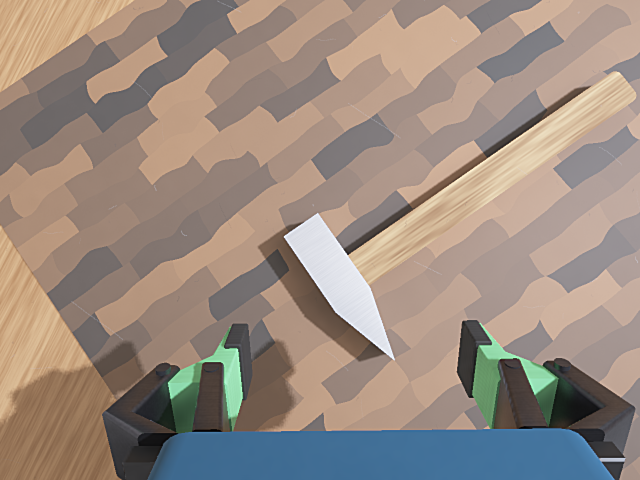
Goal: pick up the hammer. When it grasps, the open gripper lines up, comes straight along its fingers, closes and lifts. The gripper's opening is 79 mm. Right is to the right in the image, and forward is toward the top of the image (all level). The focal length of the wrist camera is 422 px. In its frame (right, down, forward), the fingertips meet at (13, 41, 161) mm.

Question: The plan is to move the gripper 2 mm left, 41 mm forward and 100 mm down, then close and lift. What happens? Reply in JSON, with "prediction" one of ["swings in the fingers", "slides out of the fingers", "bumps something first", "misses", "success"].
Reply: {"prediction": "bumps something first"}

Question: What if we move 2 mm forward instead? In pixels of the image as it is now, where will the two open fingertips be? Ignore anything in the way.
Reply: (250, 344) and (458, 342)

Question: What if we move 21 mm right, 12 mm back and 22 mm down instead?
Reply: (308, 369) and (492, 367)

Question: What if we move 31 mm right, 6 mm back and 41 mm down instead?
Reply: (331, 349) and (498, 347)

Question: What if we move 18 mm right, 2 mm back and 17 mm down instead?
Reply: (300, 348) and (489, 346)

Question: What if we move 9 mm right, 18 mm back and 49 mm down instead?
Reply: (285, 369) and (446, 367)

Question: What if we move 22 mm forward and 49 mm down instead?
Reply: (267, 289) and (426, 287)

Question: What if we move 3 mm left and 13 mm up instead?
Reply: (235, 355) and (461, 353)
